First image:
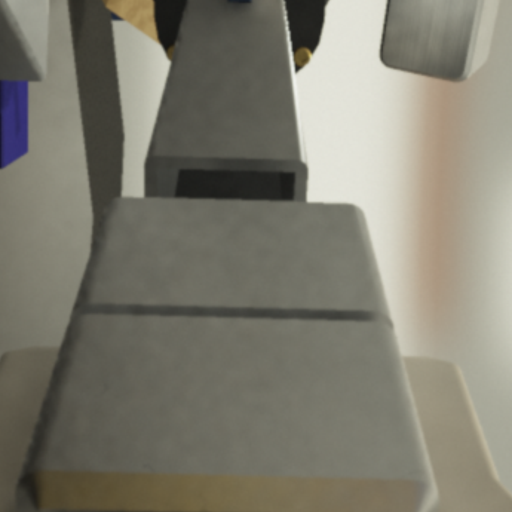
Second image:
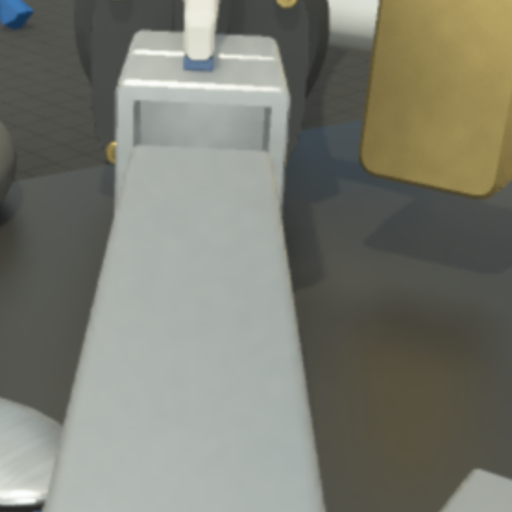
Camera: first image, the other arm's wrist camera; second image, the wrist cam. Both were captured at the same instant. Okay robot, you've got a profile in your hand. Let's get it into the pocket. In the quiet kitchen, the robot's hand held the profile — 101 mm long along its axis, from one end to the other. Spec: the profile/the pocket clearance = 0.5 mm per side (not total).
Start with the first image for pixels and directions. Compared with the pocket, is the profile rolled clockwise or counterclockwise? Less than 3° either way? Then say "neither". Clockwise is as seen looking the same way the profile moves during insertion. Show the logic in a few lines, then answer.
Across its tip, its midline runs from (145,229) to (304,234)
Matched to the pocket, that would run from (145,229) to (304,234)
So it's rolled about 0°
Answer: neither
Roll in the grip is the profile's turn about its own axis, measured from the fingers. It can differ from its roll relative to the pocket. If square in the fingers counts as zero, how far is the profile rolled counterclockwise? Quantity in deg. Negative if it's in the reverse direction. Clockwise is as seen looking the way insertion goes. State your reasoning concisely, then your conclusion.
Across its tip, its midline runs from (145,229) to (304,234)
Square in the fingers, that would run from (145,229) to (304,234)
So it's rolled about 0°
Answer: 0
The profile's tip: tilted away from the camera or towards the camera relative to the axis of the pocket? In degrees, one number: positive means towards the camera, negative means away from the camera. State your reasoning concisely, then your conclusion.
Tip at (224,232)
50 mm back along its center line: (231,102)
If it were straight, that would be at (231,101)
The difference has a component of 0.3 px away from the camera
At about 5.53 px/mm, that's 0.3 / 5.53 = 0.1 mm
Its rear end leans asin(0.1 / 50) = 0° that way
Answer: 0
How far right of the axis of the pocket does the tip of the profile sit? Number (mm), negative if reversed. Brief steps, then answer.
Tip at (224,232), pocket at (232,310)
Gap along the axis ≈ 18.4 mm
Pushed straight in, it lands at (221,309)
Its miss has a component of 11.3 px left
Scale that way ≈ 9.3 px/mm
Offset = 11.3 / 9.3 = 1.2 mm
Answer: -1.2
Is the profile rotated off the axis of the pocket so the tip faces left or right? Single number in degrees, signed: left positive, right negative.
0
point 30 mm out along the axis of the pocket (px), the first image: (235,194)
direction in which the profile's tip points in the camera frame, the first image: [-0.01, 0.46, -0.89]
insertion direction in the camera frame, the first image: [-0.01, 0.46, -0.89]
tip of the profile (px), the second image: (198,217)
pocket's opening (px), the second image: (200,170)
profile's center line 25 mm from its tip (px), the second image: (195,283)
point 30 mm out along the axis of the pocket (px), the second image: (197,236)
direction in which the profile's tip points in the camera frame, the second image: [-0.01, -0.46, 0.89]
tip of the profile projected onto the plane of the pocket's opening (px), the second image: (200,178)
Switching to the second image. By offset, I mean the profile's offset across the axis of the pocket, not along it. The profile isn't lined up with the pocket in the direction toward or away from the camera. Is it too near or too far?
Too far
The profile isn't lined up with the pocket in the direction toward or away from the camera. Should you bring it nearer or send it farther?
Nearer
